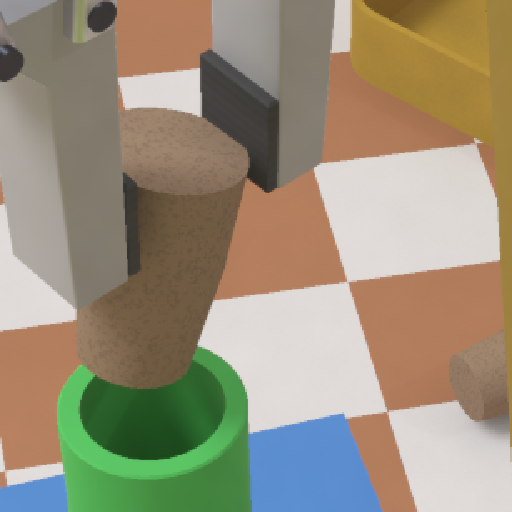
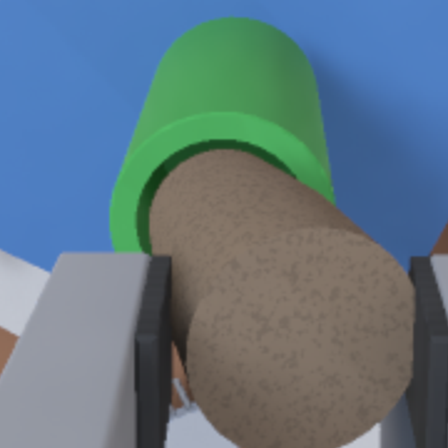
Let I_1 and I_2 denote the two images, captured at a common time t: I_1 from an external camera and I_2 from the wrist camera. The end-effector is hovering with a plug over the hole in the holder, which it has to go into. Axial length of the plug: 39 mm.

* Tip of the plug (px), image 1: (133, 352)
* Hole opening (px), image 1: (152, 405)
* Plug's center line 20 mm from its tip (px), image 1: (151, 252)
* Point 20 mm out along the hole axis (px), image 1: (146, 321)
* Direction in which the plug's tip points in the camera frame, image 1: [-0.24, 0.80, 0.55]
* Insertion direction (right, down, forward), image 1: [-0.07, 0.69, 0.72]
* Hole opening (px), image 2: (223, 222)
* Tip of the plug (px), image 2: (220, 218)
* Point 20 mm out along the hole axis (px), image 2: (217, 279)
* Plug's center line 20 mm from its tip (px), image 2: (259, 275)
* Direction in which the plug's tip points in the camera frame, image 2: [-0.26, -0.20, 0.94]
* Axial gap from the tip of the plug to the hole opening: 10 mm
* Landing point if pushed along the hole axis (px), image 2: (222, 194)
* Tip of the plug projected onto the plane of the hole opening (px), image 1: (137, 392)
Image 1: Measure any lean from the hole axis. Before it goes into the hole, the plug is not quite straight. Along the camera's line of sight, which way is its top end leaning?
Away from the camera
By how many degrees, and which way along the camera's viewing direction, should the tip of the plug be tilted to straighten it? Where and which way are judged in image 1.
9° away from the camera
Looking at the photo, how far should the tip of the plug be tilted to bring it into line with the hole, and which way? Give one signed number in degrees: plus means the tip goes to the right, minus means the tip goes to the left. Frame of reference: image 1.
12°
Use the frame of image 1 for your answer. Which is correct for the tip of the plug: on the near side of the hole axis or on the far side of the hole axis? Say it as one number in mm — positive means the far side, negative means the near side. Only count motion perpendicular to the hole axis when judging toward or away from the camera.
3
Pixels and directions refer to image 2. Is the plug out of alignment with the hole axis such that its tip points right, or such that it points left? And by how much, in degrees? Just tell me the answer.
Left, 15 degrees
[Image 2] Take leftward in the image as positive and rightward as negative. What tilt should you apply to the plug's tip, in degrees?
-15°
